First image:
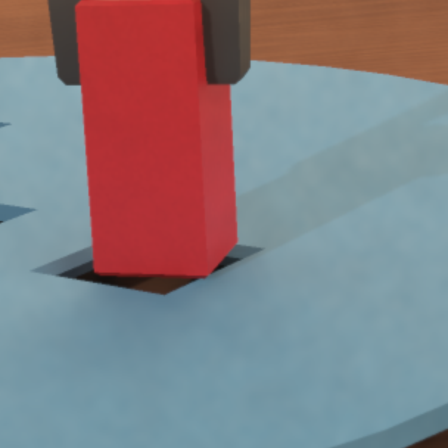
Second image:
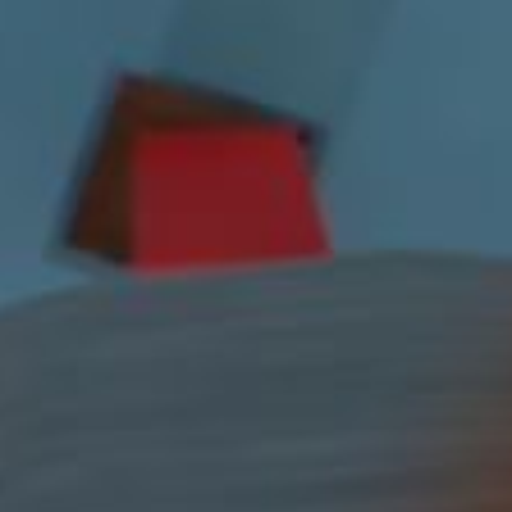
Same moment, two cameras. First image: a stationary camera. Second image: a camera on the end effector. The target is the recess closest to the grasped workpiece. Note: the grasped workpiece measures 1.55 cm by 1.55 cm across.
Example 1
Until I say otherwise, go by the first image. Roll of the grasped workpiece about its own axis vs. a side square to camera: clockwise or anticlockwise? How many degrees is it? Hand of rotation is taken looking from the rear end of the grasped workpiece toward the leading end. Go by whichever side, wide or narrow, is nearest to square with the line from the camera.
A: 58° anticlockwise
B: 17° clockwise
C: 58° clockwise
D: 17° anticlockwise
B

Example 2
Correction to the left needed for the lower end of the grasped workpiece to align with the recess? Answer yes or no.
Yes

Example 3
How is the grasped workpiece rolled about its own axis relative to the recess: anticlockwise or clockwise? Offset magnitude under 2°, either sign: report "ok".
Anticlockwise

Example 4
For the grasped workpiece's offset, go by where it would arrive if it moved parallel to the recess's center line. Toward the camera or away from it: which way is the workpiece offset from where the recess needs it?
Toward

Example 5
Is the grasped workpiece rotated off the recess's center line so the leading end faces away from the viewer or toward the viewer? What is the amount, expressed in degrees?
0°

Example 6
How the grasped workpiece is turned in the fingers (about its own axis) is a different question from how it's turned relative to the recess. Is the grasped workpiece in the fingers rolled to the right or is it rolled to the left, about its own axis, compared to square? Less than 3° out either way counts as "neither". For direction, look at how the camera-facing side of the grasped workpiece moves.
neither
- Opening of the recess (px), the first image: [147, 259]
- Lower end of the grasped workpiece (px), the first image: [167, 261]
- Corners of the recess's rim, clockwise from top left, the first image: [45, 269], [134, 232], [249, 250], [162, 290]
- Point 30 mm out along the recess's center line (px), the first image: [133, 40]
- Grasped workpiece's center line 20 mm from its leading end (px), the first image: [158, 115]
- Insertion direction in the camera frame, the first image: [0.08, 0.96, 0.27]
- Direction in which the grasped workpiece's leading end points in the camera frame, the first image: [0.08, 0.96, 0.27]
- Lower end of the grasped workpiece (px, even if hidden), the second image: [215, 202]
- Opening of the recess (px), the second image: [185, 194]
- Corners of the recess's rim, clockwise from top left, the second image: [123, 73], [313, 138], [242, 310], [59, 251]
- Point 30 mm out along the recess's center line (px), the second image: [193, 313]
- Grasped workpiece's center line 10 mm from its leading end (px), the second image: [220, 237]
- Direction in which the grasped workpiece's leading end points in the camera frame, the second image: [-0.02, -0.42, 0.91]
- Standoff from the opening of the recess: 0.1 mm
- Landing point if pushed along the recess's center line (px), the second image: [215, 202]
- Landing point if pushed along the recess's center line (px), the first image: [167, 262]
